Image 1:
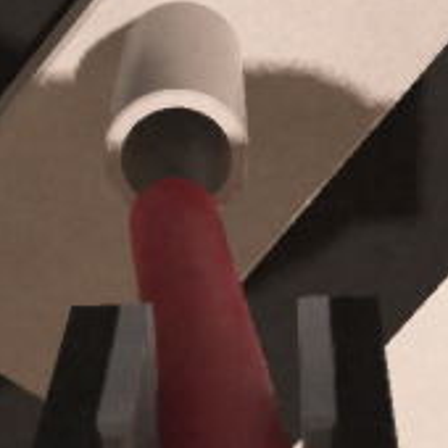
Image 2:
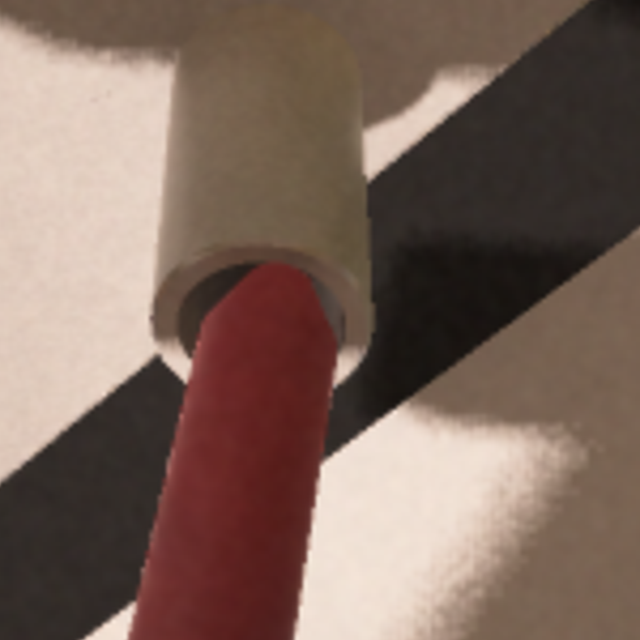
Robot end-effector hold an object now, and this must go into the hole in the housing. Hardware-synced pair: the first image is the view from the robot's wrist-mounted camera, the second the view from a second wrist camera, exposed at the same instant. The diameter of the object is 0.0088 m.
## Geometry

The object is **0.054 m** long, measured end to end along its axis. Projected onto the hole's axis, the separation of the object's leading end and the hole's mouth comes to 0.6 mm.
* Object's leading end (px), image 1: (168, 197)
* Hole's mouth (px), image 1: (176, 158)
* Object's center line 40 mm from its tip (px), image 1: (221, 433)
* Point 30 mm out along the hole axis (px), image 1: (168, 326)
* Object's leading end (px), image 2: (279, 288)
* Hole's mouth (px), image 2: (261, 327)
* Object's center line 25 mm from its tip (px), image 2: (219, 595)
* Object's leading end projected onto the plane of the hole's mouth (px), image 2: (279, 282)
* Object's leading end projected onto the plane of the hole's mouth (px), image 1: (168, 194)
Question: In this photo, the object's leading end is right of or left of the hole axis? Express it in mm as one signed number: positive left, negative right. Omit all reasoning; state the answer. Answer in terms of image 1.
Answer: +0.6
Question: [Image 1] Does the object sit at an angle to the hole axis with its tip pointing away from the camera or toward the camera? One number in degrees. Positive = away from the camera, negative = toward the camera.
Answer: +3
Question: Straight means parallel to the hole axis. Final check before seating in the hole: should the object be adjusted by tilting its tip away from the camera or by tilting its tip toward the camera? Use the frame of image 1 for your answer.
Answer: It should be adjusted by tilting its tip 3° toward the camera.
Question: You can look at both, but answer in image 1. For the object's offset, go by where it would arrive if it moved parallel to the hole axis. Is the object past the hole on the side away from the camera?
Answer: Yes
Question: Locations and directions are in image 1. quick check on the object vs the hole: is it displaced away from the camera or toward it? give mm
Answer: away from the camera, 4.1 mm
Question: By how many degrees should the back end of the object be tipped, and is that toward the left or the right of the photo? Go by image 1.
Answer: 7°, toward the left.
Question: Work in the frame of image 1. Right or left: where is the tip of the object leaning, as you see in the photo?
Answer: left
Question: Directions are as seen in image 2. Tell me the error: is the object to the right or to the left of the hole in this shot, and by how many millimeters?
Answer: To the right, 1.1 millimeters
